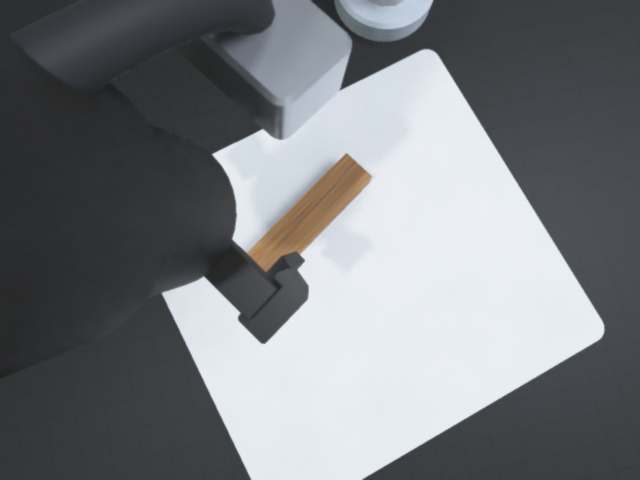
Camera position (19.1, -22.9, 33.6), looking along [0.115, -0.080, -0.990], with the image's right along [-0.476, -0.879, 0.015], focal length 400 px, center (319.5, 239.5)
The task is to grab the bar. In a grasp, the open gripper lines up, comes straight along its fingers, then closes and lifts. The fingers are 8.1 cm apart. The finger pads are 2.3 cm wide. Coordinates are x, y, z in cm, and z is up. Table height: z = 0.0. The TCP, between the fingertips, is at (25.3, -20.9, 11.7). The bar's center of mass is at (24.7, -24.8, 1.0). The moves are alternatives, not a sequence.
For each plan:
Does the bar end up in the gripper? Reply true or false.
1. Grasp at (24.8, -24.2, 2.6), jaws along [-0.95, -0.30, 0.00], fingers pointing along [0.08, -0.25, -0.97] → false
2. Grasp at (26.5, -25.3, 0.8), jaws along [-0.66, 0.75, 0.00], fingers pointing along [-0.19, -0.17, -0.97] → false
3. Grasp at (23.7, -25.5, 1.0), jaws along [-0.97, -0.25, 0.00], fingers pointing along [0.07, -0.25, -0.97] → true
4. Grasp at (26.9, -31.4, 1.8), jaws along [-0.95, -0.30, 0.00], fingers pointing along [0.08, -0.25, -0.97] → true
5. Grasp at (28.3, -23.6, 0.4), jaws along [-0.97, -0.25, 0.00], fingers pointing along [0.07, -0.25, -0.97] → false
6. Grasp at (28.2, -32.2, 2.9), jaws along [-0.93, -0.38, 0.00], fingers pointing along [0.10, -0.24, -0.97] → false
